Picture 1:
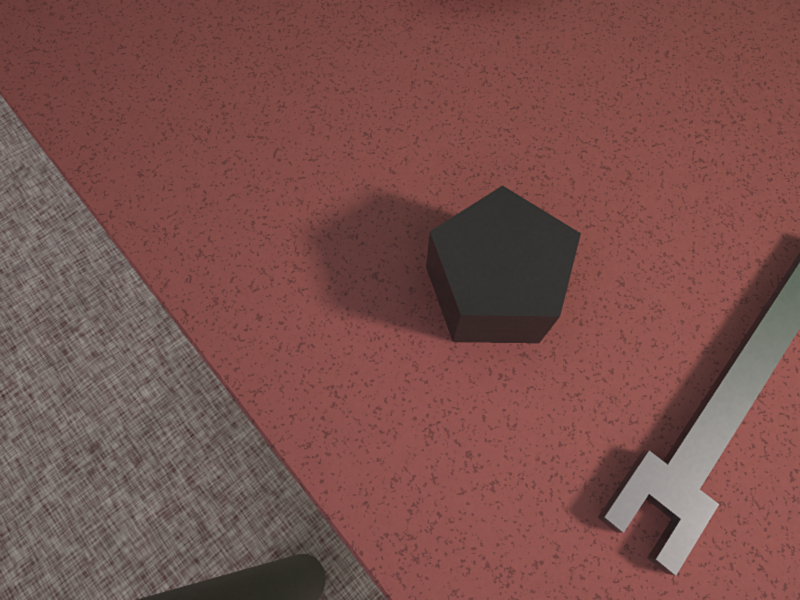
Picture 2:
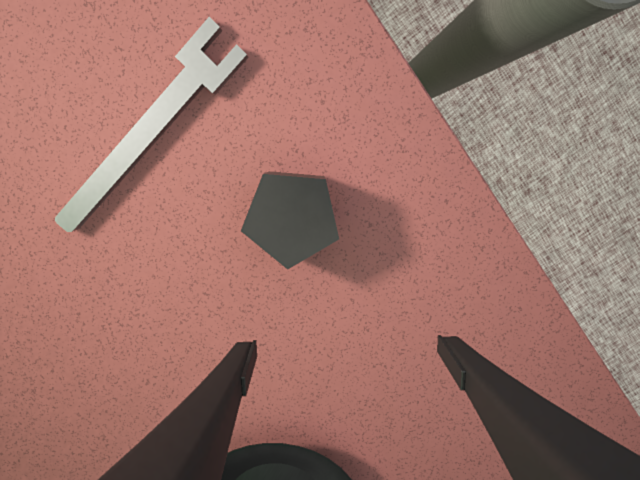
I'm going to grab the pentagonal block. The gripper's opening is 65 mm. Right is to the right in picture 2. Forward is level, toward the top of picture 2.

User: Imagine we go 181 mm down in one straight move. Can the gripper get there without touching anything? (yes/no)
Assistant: no
